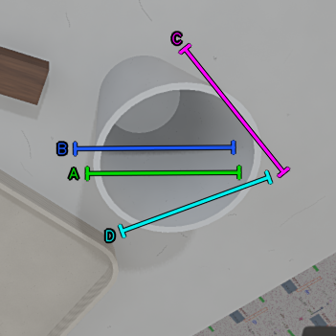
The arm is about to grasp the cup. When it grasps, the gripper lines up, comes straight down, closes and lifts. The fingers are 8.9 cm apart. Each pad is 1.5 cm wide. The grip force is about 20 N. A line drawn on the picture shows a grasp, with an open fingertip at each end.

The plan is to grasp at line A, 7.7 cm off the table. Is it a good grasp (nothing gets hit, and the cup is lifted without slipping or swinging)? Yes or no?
Yes
